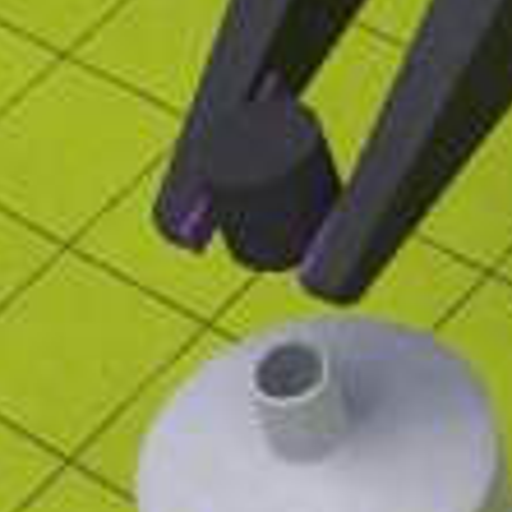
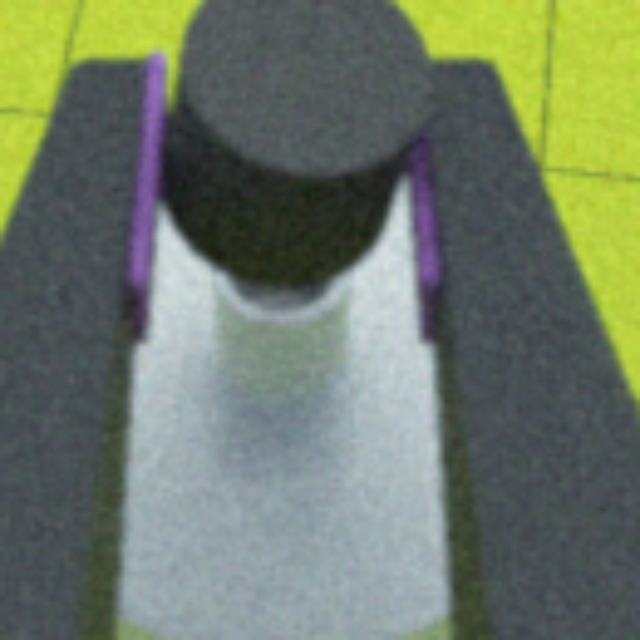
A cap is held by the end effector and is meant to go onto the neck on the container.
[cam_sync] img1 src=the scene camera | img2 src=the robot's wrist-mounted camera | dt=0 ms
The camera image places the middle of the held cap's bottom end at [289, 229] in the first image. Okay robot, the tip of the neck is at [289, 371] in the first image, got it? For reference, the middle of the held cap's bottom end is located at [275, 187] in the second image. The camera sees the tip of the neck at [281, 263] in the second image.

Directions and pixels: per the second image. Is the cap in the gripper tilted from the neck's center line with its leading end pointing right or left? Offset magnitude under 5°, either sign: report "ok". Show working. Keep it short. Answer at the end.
Leading end at [275, 187]
10 mm back along its center line: [296, 105]
If it were straight, that would be at [275, 98]
The difference has a component of 21.4 px right
At about 15.32 px/mm, that's 21.4 / 15.32 = 1.4 mm
Its top leans asin(1.4 / 10) = 8° that way, so its leading end points left
Answer: Left
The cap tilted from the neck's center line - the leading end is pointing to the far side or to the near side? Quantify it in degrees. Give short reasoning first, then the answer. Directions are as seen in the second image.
If it were straight, the cap would be seen about 35° from end-on
It's seen about 33° from end-on
Its top leans 35 - 33 = 2° to the near side, so its leading end points to the far side
Answer: 2° to the far side
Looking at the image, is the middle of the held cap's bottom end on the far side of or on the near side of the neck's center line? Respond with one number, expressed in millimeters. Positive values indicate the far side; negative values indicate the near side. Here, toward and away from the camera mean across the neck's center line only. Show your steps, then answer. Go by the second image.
The second image: leading end at [275, 187], neck at [281, 263]
The first image: leading end at [289, 229], neck at [289, 371]
Let g be the gap along the axis, d the offset away from the second image's camera, and s the offset to the right in the second image
s ≈ -0.4 mm
In the second image it looks 5.2 mm out along the axis: 0.55 g + 0.84 d = 5.2
In the first image it looks 16.7 mm out along the axis: 0.67 g - 0.51 d + 0.54 s = 16.7
Solving: g = 20.0 mm, d = -6.9 mm
Answer: -6.9
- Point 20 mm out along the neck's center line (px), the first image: [256, 267]
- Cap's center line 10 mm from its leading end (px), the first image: [267, 169]
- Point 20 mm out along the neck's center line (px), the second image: [281, 107]
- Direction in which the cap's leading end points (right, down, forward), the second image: [-0.14, 0.63, 0.77]
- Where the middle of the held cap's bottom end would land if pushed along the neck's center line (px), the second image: [276, 341]
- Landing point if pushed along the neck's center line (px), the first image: [321, 334]
